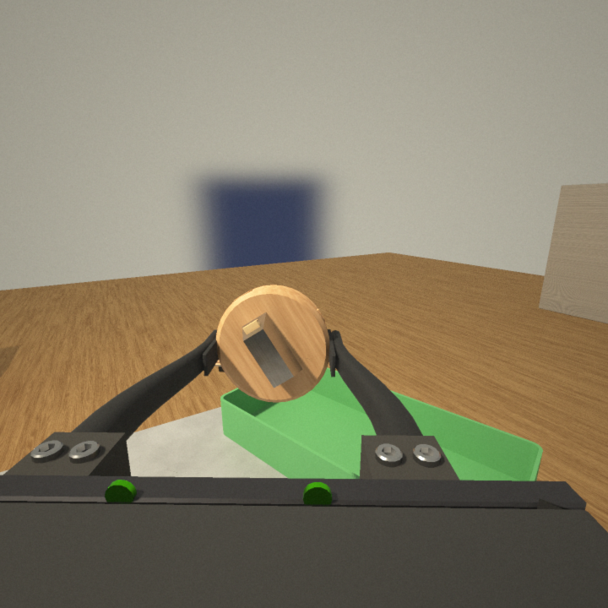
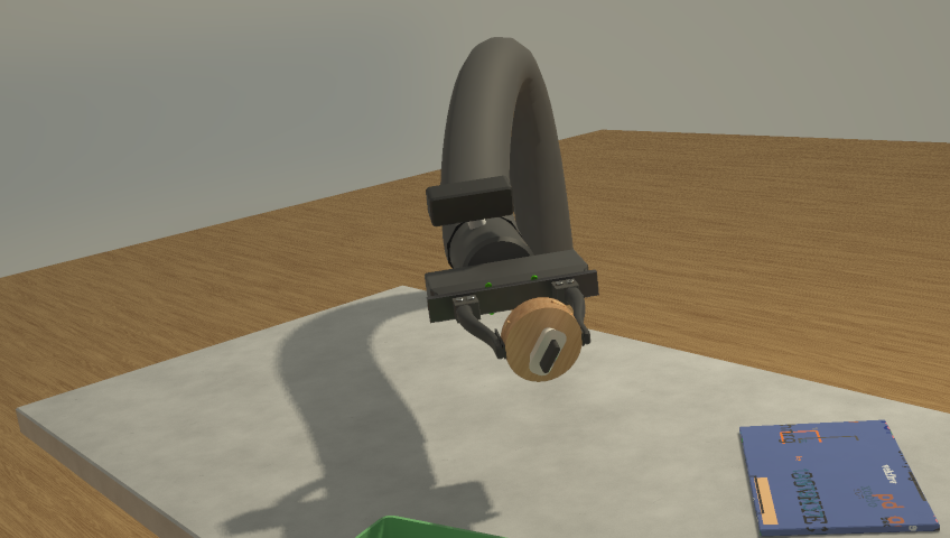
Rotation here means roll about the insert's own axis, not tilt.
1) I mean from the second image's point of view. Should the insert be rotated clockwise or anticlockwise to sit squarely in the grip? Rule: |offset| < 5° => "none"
Anticlockwise

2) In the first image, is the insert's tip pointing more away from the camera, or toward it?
Away

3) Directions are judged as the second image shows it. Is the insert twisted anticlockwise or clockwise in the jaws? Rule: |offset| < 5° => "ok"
Clockwise

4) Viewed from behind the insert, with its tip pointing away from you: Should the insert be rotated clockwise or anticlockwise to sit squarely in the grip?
Clockwise

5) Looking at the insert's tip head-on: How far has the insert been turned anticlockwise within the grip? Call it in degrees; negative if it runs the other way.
-32
